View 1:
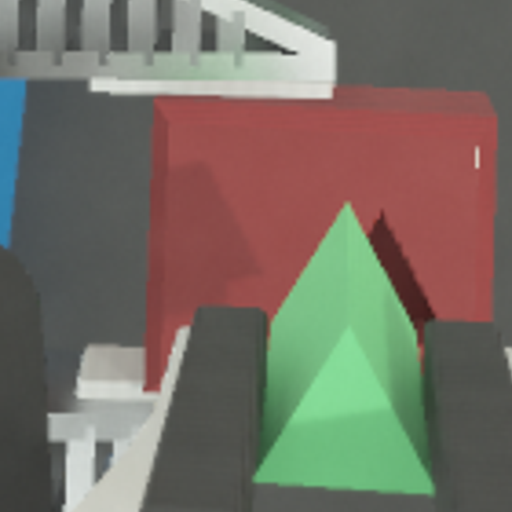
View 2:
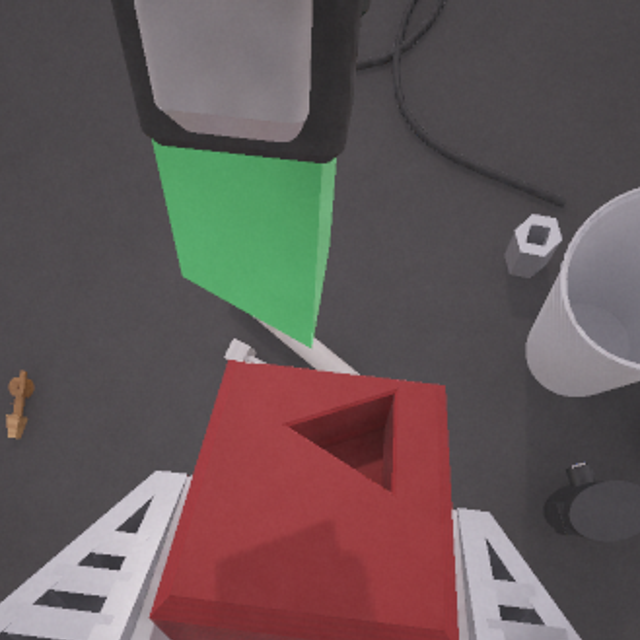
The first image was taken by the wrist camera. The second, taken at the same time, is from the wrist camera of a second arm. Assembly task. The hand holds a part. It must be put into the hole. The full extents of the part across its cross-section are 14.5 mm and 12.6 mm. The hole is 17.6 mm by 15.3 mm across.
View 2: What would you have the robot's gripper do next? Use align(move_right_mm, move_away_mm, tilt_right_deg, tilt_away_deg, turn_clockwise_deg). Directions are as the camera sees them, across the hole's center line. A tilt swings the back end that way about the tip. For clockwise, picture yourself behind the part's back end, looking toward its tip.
align(10.7, 4.1, 0, 0, 0)
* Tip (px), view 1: [344, 285]
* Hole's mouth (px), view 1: [378, 301]
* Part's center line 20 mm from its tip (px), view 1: [345, 365]
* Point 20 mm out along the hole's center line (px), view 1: [383, 370]
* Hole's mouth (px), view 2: [358, 433]
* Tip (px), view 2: [274, 287]
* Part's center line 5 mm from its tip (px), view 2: [273, 232]
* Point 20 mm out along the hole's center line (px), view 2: [382, 319]
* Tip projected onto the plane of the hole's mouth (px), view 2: [279, 449]
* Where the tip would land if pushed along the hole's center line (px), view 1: [344, 209]
